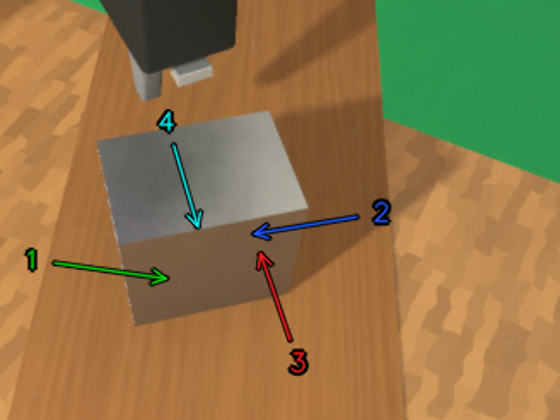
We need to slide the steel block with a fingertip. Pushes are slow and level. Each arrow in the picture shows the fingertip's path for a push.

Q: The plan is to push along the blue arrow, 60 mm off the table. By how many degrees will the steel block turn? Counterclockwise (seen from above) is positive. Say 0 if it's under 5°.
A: -14
